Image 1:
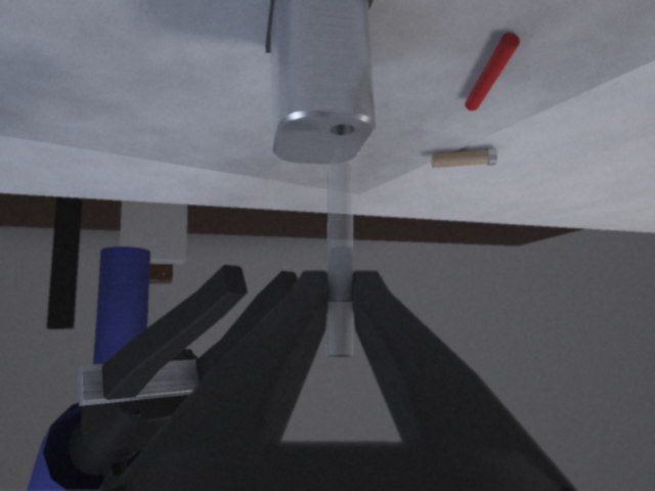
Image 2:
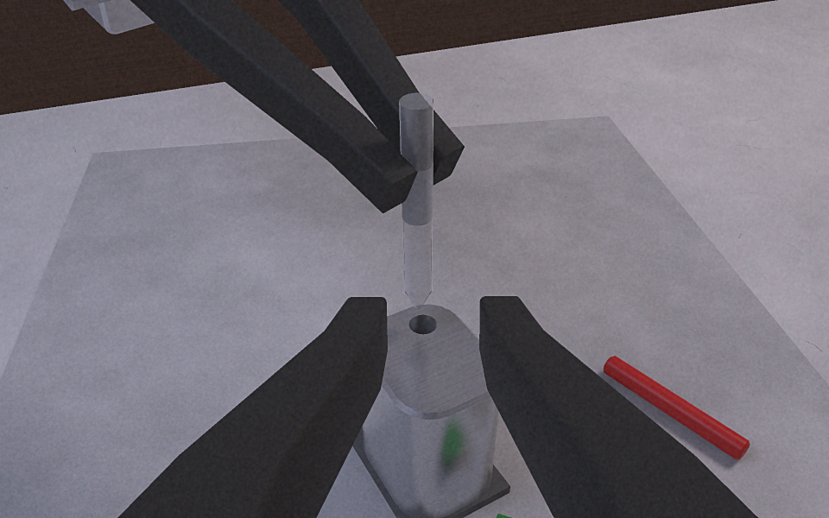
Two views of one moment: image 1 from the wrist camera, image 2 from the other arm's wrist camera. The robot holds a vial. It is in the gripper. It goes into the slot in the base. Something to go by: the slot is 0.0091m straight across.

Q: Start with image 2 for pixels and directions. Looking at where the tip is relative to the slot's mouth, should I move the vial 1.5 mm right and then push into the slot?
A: Not yet. Swing the vial's tail end 2.9° farther from the camera, pivoting on its tip. Then make that move, and guide it straight in.
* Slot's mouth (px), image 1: (342, 129)
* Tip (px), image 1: (340, 149)
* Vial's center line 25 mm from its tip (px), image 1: (340, 217)
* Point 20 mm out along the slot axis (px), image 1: (345, 182)
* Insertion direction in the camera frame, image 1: [-0.04, -0.98, 0.19]
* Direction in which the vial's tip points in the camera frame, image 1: [0.00, -0.99, 0.16]
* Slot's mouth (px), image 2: (423, 324)
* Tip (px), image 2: (418, 306)
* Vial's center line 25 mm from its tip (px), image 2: (417, 246)
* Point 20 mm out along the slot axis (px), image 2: (423, 276)
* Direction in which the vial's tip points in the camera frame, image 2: [0.01, 0.75, 0.66]
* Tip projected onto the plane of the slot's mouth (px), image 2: (418, 324)
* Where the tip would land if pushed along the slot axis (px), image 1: (339, 128)
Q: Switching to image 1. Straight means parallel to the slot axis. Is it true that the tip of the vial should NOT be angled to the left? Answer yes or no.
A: no
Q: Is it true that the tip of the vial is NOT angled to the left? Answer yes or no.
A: yes
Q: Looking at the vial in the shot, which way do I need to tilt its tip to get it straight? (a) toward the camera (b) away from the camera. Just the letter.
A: b
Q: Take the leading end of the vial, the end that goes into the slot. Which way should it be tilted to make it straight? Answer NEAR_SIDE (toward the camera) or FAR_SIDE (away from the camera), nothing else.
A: FAR_SIDE
